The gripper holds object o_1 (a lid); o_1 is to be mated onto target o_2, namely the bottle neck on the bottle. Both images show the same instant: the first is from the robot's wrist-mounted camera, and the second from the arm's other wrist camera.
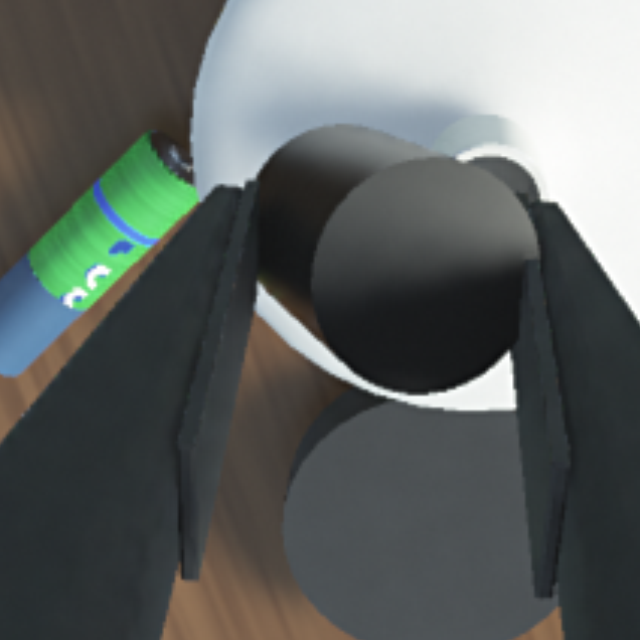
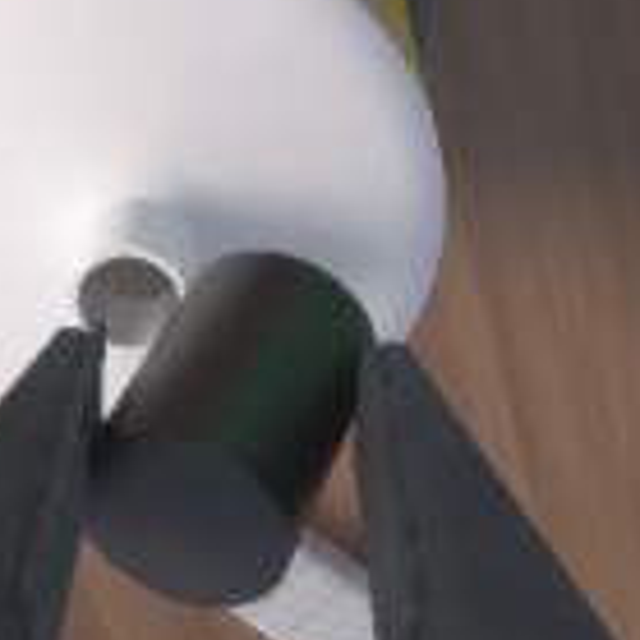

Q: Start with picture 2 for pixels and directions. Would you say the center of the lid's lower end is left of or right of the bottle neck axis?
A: right

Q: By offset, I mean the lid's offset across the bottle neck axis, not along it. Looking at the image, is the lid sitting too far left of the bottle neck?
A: No

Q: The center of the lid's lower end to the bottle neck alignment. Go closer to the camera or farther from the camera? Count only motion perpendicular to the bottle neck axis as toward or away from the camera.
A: farther

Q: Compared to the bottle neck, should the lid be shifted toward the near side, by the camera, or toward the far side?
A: Toward the far side, 1 mm.

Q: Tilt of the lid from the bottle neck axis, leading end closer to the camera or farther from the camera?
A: closer

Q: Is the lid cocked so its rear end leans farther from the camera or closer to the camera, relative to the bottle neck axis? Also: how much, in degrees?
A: farther, 11 deg

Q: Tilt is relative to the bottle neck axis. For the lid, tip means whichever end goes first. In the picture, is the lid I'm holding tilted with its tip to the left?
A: No

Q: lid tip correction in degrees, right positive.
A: -17
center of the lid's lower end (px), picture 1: (339, 223)
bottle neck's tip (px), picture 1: (490, 204)
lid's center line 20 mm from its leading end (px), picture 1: (409, 266)
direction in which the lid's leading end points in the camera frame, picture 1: [-0.27, -0.17, 0.95]
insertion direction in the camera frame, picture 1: [0.05, -0.34, 0.94]
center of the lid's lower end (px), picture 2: (279, 333)
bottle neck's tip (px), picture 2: (128, 302)
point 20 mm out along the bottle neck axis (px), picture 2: (107, 418)
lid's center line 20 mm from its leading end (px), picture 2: (200, 483)
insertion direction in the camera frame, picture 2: [0.05, -0.50, 0.86]
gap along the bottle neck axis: 0.6 cm
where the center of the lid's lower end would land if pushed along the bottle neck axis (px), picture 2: (279, 303)
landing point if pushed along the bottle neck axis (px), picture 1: (342, 203)

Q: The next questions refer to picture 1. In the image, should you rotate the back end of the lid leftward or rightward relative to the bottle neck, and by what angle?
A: Leftward, 18°
